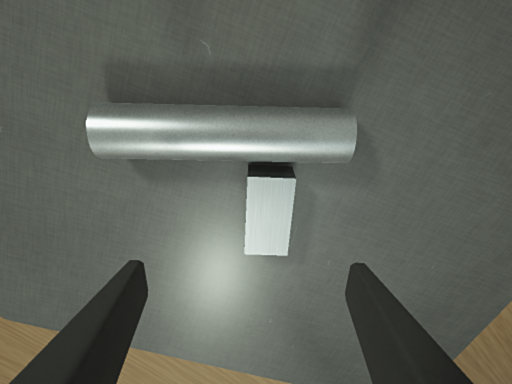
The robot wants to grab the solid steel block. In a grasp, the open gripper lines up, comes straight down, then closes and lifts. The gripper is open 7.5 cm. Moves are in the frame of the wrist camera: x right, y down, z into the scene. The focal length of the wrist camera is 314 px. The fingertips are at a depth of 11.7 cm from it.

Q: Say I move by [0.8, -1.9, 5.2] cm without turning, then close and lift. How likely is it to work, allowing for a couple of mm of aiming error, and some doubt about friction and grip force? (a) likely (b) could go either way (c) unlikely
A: b

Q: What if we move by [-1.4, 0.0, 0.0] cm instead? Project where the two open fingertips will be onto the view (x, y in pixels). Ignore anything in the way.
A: [107, 278] and [309, 280]

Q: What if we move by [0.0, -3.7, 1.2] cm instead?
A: [156, 177] and [338, 180]
